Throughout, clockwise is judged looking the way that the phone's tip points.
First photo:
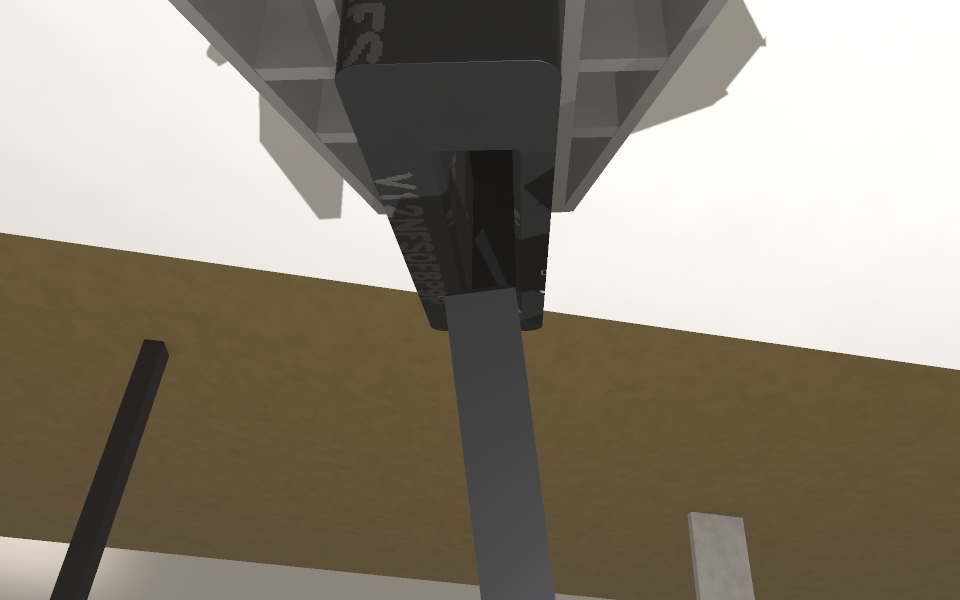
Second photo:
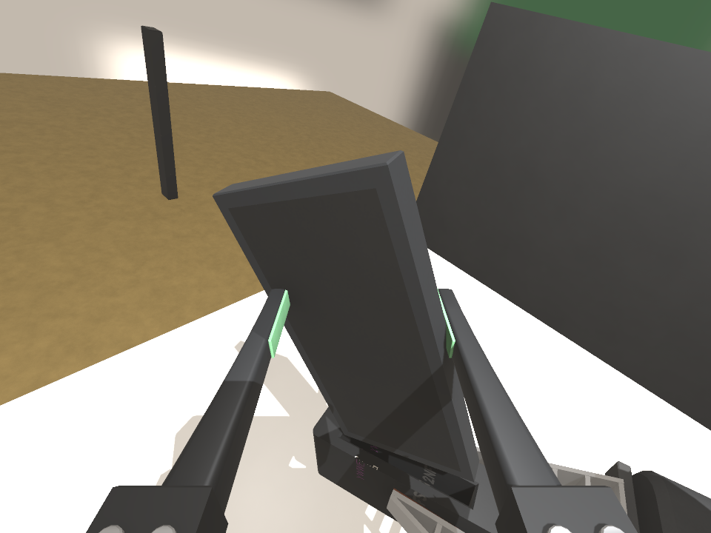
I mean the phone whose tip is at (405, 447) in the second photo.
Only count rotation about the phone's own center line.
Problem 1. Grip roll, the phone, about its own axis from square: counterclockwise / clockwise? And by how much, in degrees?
29 degrees clockwise
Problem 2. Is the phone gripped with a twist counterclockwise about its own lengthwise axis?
No
